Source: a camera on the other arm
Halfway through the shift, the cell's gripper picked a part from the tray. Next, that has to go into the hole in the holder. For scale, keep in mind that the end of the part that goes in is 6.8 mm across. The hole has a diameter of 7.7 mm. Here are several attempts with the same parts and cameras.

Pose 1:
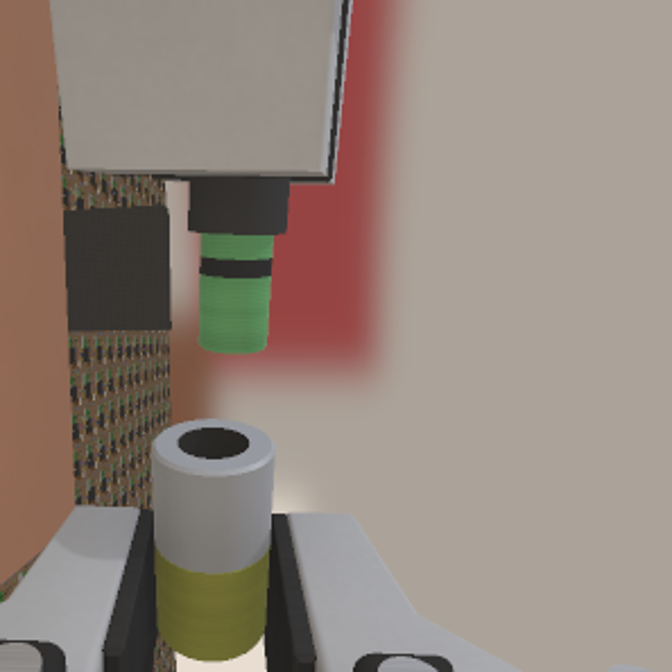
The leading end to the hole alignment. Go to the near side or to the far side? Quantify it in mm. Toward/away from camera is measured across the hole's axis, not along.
Far side, 0.2 mm
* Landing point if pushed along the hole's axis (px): [230, 443]

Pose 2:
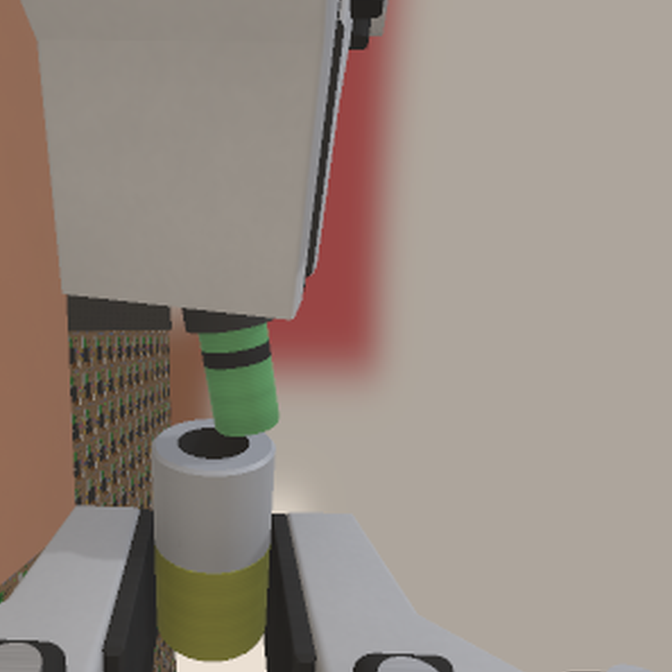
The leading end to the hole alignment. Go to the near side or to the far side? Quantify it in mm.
Far side, 0.5 mm
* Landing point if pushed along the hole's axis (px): [246, 445]

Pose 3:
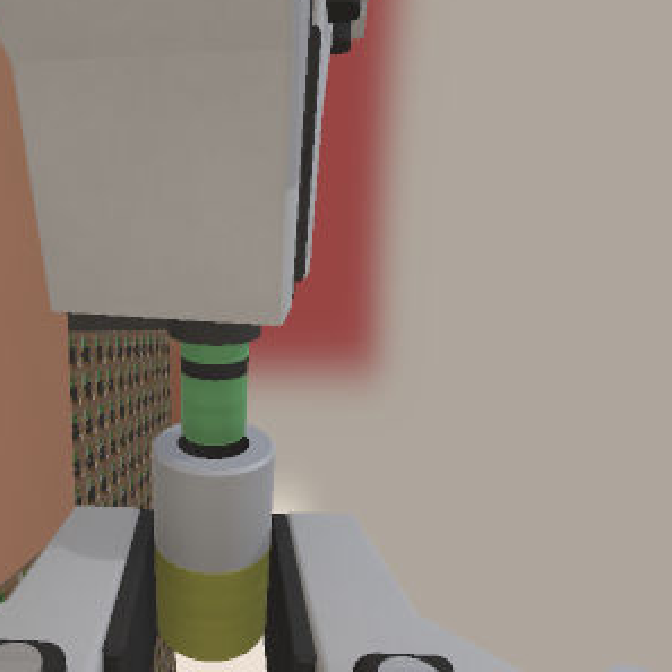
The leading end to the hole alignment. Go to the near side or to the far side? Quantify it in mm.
0.0 mm
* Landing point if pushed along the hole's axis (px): [213, 442]

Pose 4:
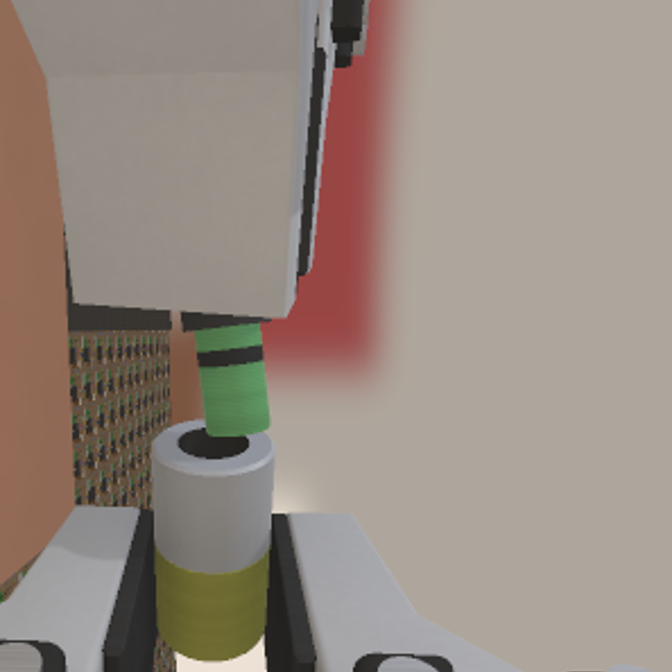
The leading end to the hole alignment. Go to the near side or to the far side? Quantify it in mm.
Far side, 0.4 mm
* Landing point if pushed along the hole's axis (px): [238, 444]

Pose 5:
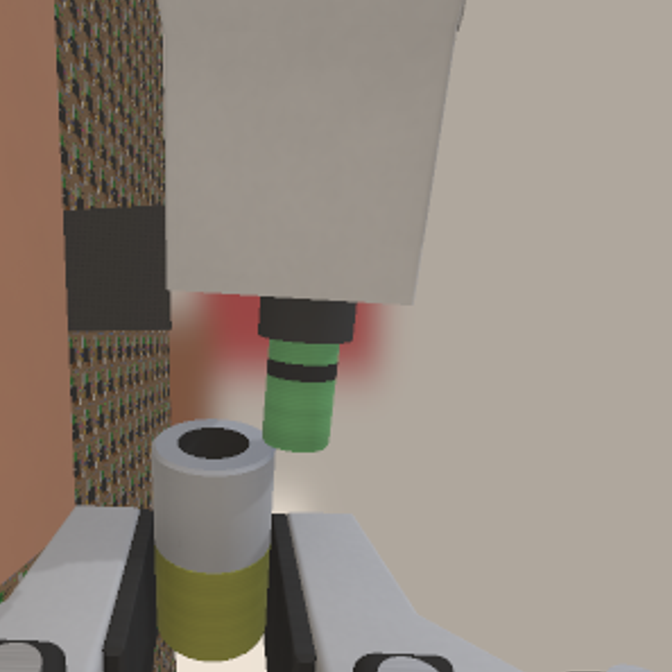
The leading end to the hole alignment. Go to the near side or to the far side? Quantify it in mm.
Far side, 1.4 mm
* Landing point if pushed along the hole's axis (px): [294, 452]

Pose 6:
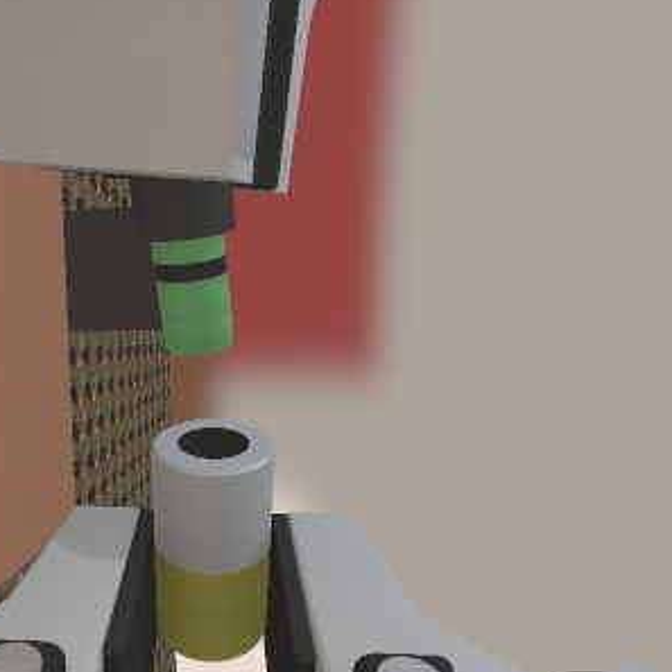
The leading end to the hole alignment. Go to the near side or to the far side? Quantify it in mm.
Near side, 0.3 mm
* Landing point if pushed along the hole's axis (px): [199, 440]

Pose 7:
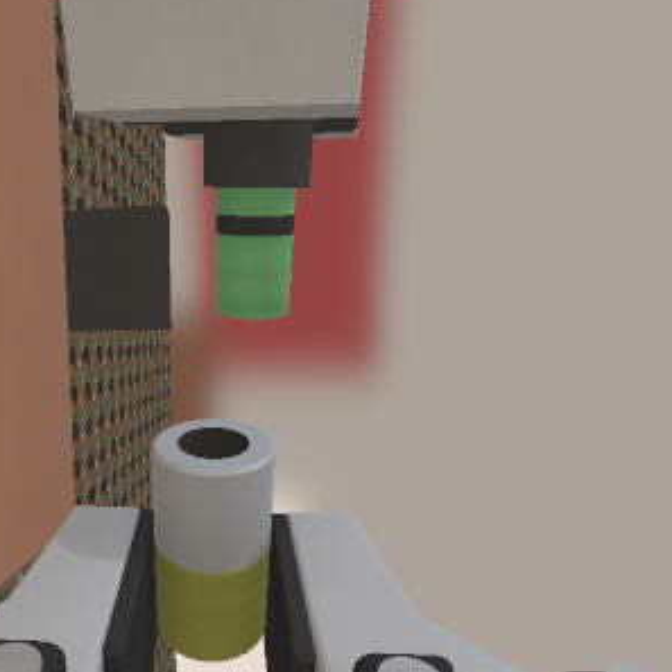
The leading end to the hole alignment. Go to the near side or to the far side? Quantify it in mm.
Far side, 2.2 mm
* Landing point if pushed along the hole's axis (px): [246, 452]
